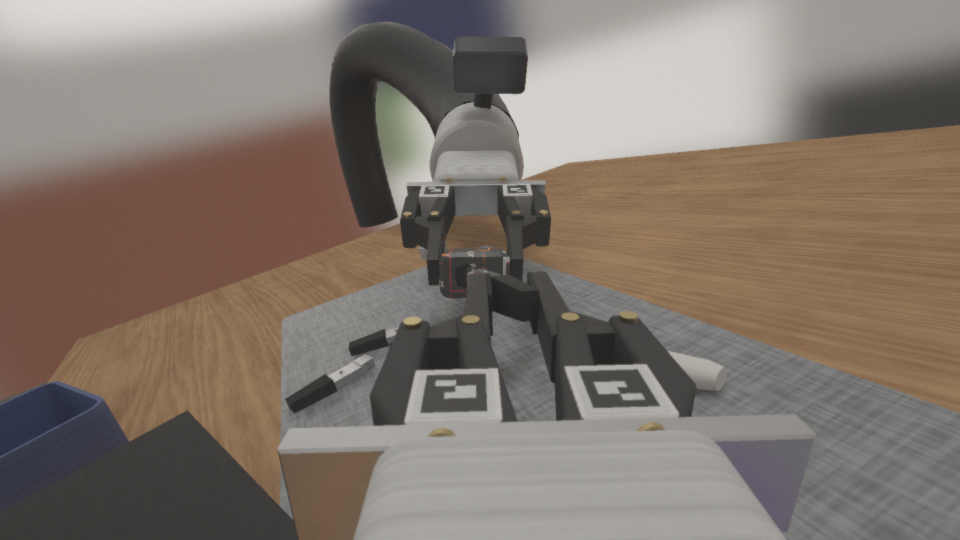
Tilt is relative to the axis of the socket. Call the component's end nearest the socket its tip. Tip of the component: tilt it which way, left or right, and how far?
22° to the right
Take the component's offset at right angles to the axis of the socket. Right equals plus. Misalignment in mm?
5.2 mm
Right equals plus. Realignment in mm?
-5.2 mm
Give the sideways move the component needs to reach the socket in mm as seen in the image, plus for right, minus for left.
-5.2 mm
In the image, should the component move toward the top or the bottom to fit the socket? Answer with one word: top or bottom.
bottom
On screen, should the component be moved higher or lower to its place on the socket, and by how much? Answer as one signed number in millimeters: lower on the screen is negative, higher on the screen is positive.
-1.1 mm
